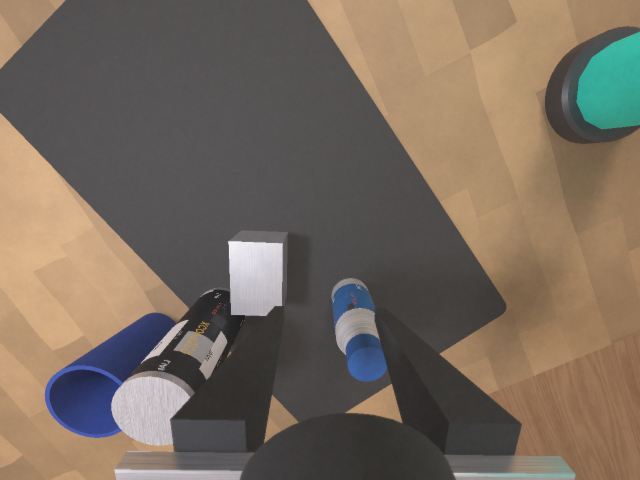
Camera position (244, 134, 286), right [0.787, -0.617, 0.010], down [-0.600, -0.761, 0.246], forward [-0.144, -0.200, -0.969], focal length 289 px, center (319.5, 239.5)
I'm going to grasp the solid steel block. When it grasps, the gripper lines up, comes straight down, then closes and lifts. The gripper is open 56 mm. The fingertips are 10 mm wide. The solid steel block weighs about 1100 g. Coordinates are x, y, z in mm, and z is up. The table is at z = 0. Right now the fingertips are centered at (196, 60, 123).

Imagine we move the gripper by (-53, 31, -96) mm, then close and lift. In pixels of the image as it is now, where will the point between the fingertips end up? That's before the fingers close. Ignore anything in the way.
(260, 271)

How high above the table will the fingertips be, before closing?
27 mm

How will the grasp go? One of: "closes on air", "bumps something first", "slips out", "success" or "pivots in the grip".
success

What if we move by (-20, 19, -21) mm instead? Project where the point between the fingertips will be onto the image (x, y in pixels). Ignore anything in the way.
(288, 295)

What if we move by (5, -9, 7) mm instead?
(346, 324)

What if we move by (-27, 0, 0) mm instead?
(296, 336)

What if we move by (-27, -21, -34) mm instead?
(316, 330)
